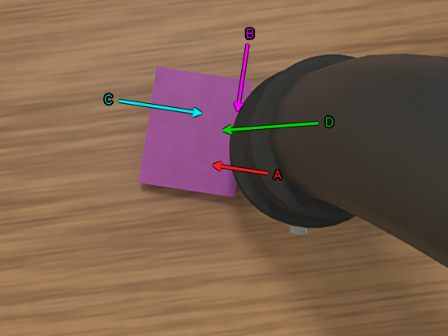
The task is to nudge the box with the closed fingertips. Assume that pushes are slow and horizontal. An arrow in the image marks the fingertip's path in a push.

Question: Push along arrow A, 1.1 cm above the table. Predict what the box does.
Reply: It slides, and turns clockwise by about 10° (seen from above).
